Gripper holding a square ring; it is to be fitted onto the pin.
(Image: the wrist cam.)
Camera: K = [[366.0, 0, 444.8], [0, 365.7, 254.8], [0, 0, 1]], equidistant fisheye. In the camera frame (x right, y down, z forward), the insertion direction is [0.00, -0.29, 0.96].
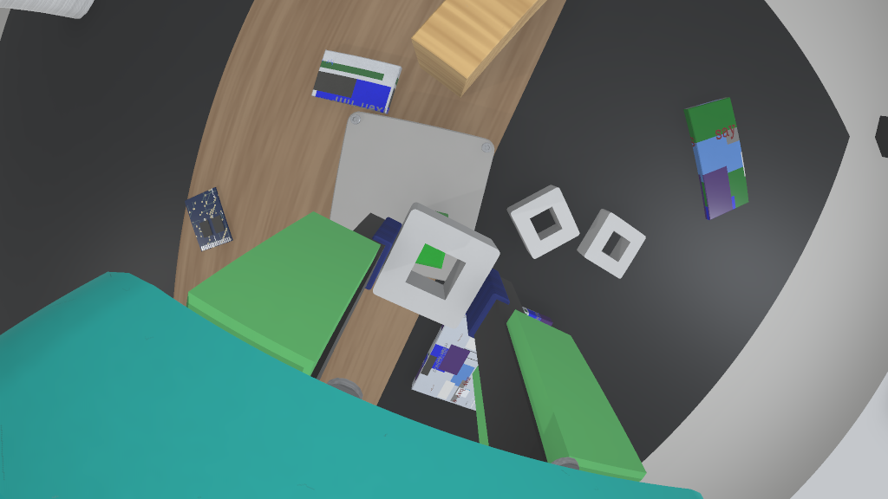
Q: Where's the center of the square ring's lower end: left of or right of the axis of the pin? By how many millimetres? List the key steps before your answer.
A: Leading end at [434, 259], pin at [428, 250]
Gap along the axis ≈ 17.5 mm
Pushed straight on, it lands at [435, 248]
Its miss has a component of 6.6 px right
Scale that way ≈ 2.11 px/mm
Offset = 6.6 / 2.11 = 3.1 mm
Final answer: 3.1 mm right

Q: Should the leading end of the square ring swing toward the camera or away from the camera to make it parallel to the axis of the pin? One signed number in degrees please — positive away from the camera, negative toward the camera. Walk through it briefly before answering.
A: Leading end at [434, 259]
10 mm back along its center line: [435, 267]
If it were straight, that would be at [433, 267]
The difference has a component of 0.1 px away from the camera
At about 2.35 px/mm, that's 0.1 / 2.35 = 0.0 mm
Its rear end leans asin(0.0 / 10) = 0° that way
Final answer: 0

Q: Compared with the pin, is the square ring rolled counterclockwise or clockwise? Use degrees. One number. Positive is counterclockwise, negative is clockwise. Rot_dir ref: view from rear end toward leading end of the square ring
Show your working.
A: Across its leading end, its midline runs from [394, 240] to [473, 277]
Matched to the pin, that would run from [390, 250] to [476, 268]
So it's rolled about 14° clockwise
Final answer: -14

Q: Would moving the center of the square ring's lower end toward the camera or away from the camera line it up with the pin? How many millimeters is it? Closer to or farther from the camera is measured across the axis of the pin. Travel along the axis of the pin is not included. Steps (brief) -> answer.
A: Leading end at [434, 259], pin at [428, 250]
Gap along the axis ≈ 17.5 mm
Pushed straight on, it lands at [435, 248]
Its miss has a component of 2.9 px toward the camera
Scale that way ≈ 2.02 px/mm
Offset = 2.9 / 2.02 = 1.4 mm
Final answer: 1.4 mm away
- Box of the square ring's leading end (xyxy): [376, 200, 494, 312]
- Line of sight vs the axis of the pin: 17°
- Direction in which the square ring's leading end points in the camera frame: [-0.05, -0.30, 0.95]
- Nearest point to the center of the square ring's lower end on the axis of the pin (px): [426, 261]
